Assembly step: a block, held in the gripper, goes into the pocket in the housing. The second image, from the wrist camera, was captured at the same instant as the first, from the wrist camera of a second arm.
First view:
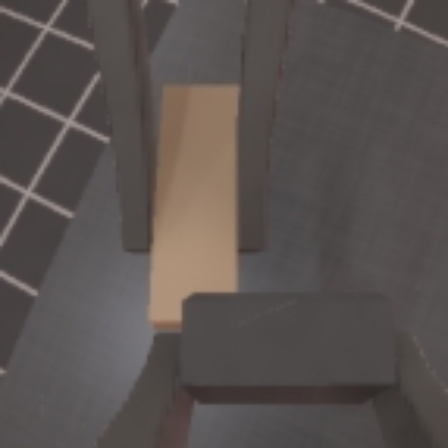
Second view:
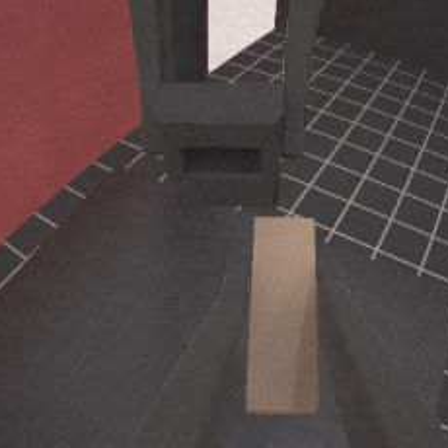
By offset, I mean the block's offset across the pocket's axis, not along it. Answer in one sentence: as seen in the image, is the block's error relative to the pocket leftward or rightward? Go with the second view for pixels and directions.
Its error is rightward.
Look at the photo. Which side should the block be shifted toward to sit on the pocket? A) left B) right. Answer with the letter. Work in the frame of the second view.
A
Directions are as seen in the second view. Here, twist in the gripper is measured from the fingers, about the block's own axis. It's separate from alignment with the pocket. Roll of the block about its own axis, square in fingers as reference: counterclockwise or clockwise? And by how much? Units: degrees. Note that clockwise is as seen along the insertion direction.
0°
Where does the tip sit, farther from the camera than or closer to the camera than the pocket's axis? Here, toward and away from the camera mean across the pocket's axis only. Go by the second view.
Farther
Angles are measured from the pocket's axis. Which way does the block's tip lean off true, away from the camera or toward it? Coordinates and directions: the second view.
Toward
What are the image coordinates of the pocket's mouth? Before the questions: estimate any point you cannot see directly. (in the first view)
(281, 311)
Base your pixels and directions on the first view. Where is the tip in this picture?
(193, 326)
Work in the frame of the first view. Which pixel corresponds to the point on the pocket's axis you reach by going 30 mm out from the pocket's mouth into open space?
(280, 165)
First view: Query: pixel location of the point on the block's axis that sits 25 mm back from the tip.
(196, 223)
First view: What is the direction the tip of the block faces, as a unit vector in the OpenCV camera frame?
[0.00, 0.95, -0.31]
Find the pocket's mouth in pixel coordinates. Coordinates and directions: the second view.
(221, 163)
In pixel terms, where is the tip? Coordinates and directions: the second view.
(284, 223)
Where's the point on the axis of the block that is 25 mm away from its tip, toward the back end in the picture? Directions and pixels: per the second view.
(283, 292)
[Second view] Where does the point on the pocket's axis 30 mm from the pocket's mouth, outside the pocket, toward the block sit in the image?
(211, 250)
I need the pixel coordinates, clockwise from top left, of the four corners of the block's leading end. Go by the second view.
(254, 215), (313, 217), (311, 230), (255, 228)
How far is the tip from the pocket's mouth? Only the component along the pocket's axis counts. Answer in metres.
0.002 m
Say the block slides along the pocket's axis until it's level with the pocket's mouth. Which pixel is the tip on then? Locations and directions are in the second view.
(284, 218)
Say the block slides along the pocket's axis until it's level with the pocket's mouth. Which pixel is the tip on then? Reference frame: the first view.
(193, 334)
